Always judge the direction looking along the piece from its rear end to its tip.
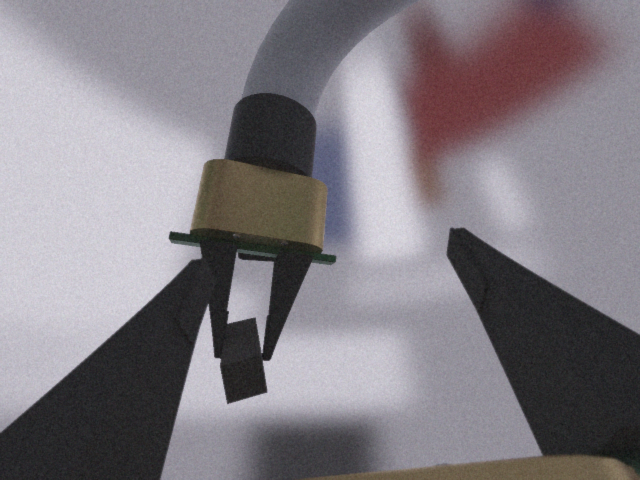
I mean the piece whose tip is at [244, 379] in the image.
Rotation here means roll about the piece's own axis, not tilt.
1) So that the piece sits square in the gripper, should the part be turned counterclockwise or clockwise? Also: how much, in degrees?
counterclockwise, 18°
